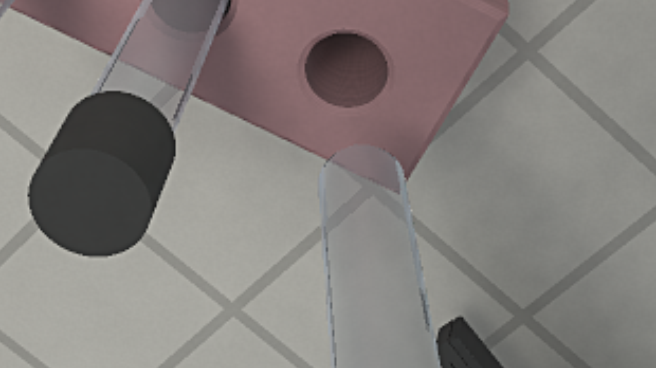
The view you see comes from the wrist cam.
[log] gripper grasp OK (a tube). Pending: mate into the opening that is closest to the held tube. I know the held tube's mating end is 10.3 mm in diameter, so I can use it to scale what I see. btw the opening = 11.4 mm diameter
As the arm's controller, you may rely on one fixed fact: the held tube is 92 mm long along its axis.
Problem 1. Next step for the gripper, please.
Tilt the tube's back end 8° left, pivoting on its tip. Move the tube 4.0 mm left and 1.6 mm toward the camera. Then guide it straight in.
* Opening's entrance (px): x=345, y=73
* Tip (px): x=360, y=178
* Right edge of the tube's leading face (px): x=399, y=182
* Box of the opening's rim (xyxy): [304, 35, 387, 110]
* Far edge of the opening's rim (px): x=340, y=110
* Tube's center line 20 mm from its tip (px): x=373, y=275
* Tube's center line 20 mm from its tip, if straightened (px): x=347, y=277
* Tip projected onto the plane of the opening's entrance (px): x=373, y=88
